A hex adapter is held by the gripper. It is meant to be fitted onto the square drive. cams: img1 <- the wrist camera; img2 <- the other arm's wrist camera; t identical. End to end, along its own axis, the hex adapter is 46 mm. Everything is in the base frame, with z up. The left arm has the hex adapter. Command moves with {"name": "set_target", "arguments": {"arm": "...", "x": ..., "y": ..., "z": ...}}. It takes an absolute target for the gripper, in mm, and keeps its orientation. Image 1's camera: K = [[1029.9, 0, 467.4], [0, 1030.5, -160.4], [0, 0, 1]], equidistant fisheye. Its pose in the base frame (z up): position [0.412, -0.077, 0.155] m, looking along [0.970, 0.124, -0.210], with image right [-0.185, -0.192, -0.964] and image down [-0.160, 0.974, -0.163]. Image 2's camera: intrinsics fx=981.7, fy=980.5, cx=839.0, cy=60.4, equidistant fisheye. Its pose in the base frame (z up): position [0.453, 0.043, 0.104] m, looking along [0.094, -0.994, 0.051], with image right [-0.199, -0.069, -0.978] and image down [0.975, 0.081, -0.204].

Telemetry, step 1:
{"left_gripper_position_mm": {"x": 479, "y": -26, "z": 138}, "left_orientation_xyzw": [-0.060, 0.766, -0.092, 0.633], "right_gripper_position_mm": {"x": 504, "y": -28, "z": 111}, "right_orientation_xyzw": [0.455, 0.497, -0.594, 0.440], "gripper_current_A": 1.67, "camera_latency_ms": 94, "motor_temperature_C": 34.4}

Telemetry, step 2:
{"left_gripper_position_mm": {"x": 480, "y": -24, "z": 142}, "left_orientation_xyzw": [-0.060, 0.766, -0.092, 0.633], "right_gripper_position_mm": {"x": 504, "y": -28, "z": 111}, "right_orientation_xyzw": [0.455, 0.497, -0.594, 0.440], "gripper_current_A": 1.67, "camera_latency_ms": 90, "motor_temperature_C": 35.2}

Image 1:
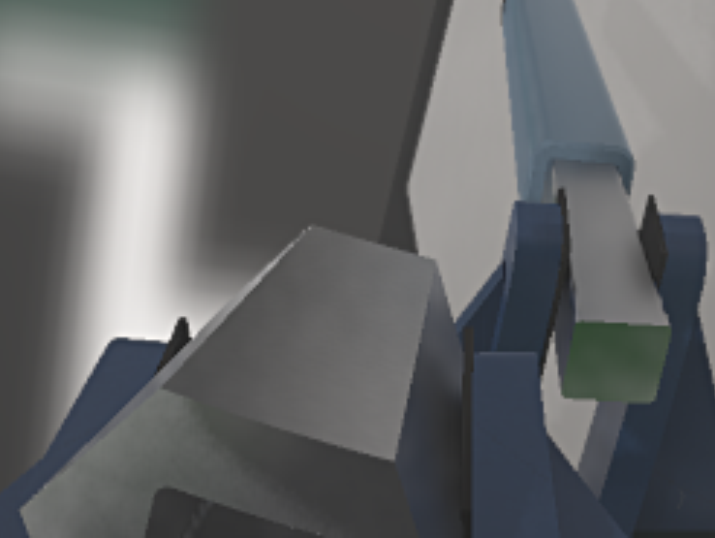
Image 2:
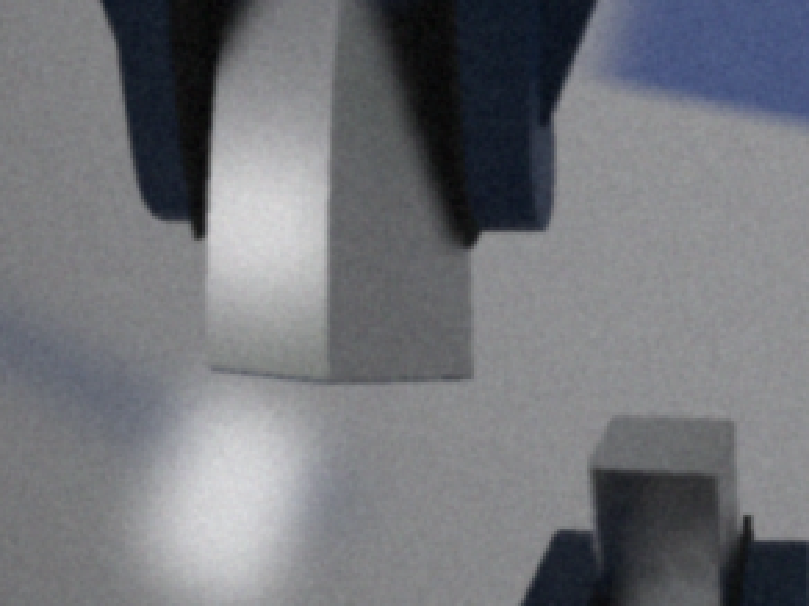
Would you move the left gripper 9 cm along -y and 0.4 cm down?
{"name": "set_target", "arguments": {"arm": "left", "x": 480, "y": -114, "z": 138}}

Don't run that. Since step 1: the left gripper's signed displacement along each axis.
{"x": 1, "y": 2, "z": 4}

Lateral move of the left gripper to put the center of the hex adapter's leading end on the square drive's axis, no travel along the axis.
{"name": "set_target", "arguments": {"arm": "left", "x": 475, "y": -24, "z": 117}}

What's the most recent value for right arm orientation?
[0.455, 0.497, -0.594, 0.440]
